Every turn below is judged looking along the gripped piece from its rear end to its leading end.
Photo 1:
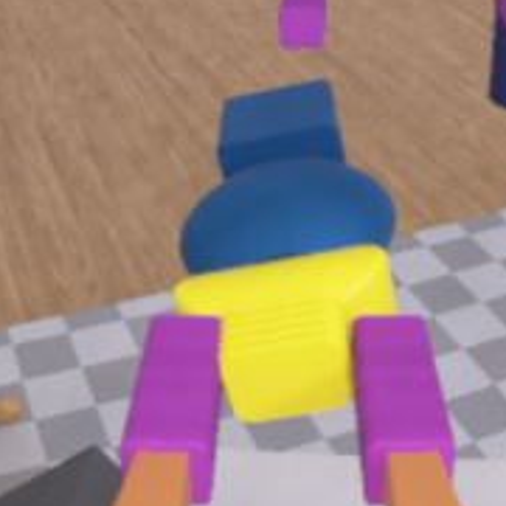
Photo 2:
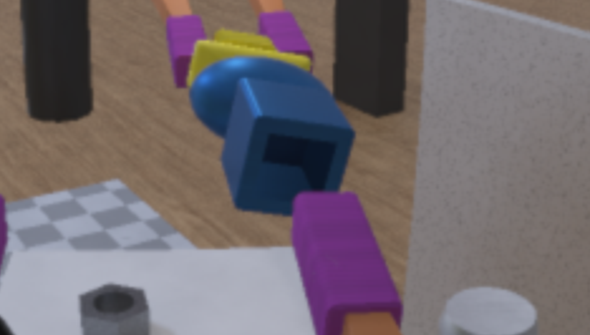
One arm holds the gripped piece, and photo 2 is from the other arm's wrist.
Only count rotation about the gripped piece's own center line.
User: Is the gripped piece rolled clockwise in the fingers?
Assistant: no
